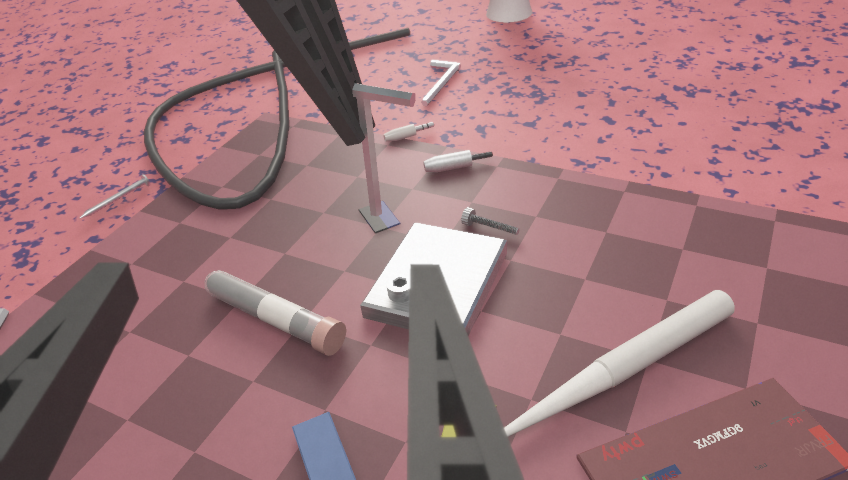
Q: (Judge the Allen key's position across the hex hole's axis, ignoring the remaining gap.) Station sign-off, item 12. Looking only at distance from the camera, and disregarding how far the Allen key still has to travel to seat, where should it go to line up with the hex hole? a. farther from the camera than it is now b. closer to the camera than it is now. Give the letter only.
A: b

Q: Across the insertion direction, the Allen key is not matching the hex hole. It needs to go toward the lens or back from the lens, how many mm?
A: Toward the lens, 6.6 mm.

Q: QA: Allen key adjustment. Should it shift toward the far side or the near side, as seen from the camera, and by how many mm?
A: Near side, 6.6 mm

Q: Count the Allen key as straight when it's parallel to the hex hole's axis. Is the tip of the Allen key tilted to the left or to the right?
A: The tip is tilted to the left.

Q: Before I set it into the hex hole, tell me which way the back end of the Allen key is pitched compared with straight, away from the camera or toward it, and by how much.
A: Toward the camera by 2°

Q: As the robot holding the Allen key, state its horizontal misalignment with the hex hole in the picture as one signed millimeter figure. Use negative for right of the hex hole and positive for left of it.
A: +5.4 mm

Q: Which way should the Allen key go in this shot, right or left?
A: It should go right.

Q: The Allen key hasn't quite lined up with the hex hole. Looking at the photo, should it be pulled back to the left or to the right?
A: It should be pulled back to the right.
